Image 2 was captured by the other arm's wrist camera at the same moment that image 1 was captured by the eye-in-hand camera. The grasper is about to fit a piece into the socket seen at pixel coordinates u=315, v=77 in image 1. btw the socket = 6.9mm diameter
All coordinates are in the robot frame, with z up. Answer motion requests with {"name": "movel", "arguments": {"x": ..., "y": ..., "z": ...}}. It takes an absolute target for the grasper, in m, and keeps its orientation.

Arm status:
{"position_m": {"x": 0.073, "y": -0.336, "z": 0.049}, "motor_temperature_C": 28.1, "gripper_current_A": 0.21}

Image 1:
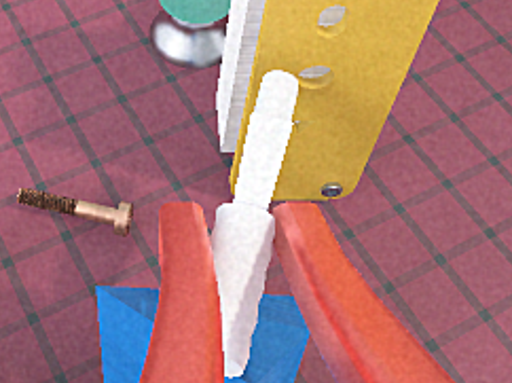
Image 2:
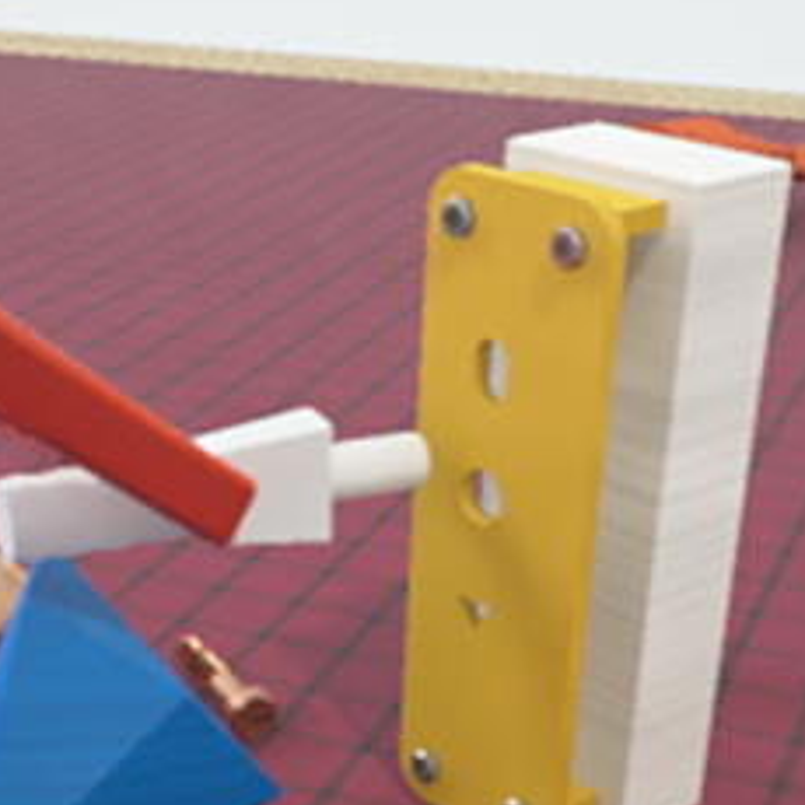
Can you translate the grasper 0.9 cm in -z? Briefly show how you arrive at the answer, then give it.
Now at {"x": 0.073, "y": -0.336, "z": 0.049}
Move by {"x": 0.000, "y": 0.000, "z": -0.009}
x: 0.073 + 0.000 = 0.073
y: -0.336 + 0.000 = -0.336
z: 0.049 - 0.009 = 0.040
=> {"name": "movel", "arguments": {"x": 0.073, "y": -0.336, "z": 0.040}}
